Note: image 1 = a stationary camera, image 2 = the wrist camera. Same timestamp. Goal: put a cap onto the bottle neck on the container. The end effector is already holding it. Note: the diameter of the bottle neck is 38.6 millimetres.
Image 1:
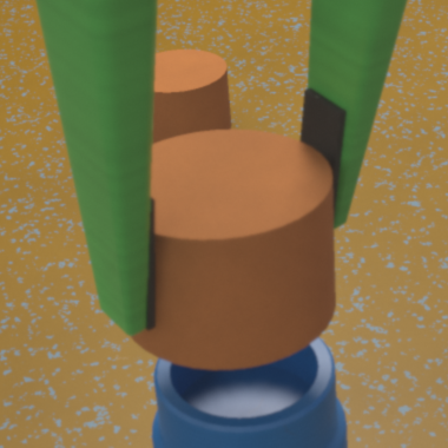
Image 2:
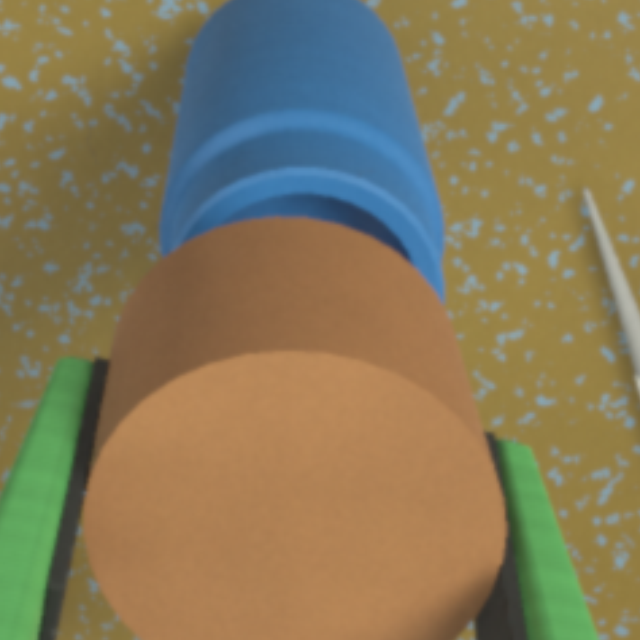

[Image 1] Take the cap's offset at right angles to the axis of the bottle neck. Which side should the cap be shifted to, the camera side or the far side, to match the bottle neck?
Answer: The far side, 2.0 mm.

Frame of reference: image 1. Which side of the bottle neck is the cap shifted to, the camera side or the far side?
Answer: The camera side, 2.0 mm.

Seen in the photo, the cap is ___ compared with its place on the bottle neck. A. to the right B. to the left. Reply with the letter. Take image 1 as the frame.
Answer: B

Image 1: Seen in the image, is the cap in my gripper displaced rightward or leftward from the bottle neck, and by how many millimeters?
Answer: Leftward, 2.1 mm

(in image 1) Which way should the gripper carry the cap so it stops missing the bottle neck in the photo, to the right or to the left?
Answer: It should carry it to the right.
